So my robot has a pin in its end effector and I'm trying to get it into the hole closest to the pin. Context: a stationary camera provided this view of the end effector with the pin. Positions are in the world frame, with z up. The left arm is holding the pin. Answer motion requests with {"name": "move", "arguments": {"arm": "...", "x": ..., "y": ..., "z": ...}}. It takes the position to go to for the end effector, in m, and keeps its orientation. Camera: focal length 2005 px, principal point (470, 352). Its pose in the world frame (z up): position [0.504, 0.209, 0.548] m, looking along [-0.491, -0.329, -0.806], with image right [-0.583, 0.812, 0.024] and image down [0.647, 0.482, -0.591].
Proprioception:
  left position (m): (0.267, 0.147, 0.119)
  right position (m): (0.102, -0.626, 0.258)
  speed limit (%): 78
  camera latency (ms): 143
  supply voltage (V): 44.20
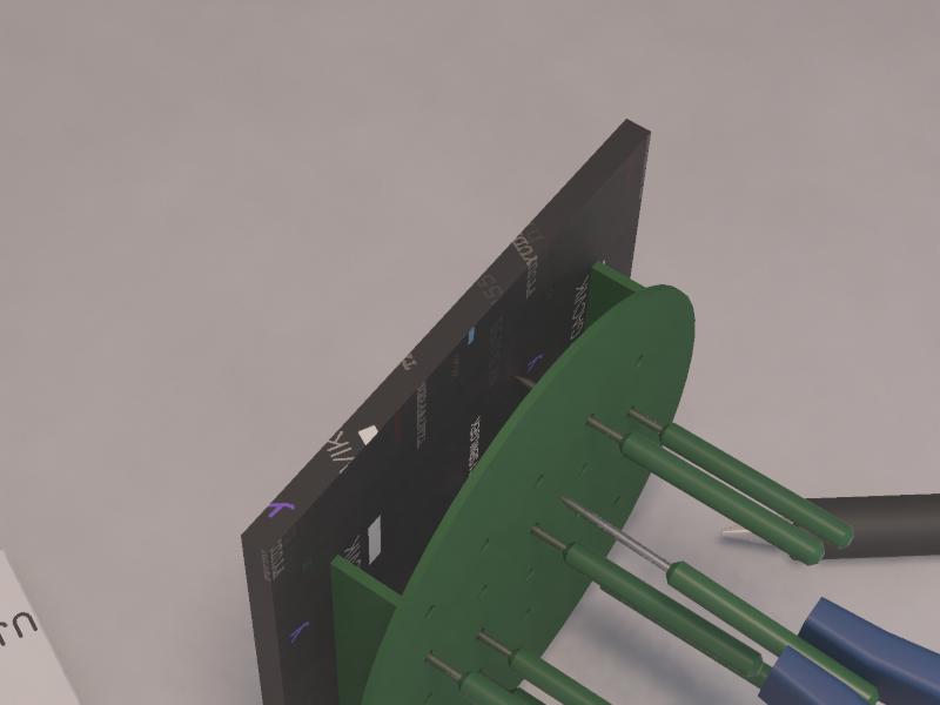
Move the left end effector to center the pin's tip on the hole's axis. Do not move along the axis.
{"name": "move", "arguments": {"arm": "left", "x": 0.266, "y": 0.147, "z": 0.118}}
